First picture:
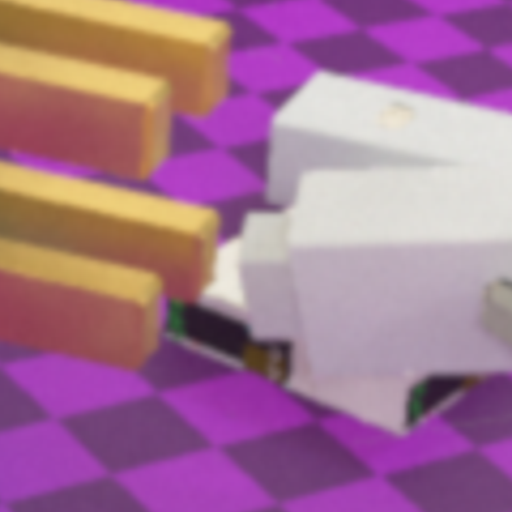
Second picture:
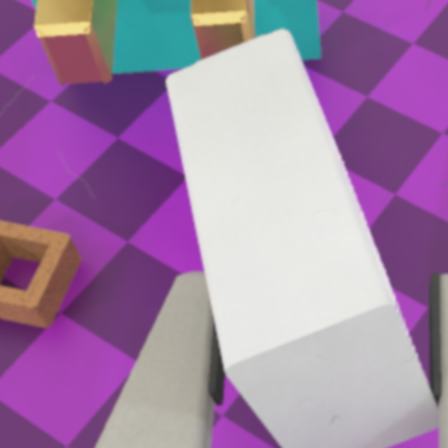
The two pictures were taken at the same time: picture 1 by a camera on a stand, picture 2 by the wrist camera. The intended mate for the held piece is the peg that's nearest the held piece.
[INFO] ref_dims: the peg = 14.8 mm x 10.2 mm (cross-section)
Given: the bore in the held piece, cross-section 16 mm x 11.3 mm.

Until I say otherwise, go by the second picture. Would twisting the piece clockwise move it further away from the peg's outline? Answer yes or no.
No
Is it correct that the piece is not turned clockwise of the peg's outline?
Yes
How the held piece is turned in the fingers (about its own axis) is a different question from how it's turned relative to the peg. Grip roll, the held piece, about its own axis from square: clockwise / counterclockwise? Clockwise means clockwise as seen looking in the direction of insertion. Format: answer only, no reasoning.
Counterclockwise
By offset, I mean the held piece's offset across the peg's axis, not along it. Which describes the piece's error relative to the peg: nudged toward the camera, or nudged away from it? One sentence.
It's nudged away from the camera.
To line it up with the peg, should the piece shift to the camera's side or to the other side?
the camera's side
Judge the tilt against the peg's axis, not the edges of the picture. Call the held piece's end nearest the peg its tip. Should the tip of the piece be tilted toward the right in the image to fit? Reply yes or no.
yes
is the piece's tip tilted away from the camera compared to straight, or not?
yes
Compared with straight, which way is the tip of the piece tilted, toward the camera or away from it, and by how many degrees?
Away from the camera, 12°
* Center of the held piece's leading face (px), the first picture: (250, 276)
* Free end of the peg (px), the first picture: (209, 258)
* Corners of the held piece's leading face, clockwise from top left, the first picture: (247, 211), (264, 291), (252, 341), (235, 260)
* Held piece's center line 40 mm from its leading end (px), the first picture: (464, 270)
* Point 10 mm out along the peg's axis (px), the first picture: (261, 270)
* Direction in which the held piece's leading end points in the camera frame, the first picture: [-0.99, 0.03, 0.13]
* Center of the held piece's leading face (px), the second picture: (249, 88)
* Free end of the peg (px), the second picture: (225, 48)
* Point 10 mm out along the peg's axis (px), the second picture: (225, 88)
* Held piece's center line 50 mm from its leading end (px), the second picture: (307, 277)
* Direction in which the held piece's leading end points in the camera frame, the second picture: [-0.26, -0.73, 0.63]
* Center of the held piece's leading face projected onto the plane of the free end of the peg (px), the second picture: (248, 62)
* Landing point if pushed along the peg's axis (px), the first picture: (216, 268)
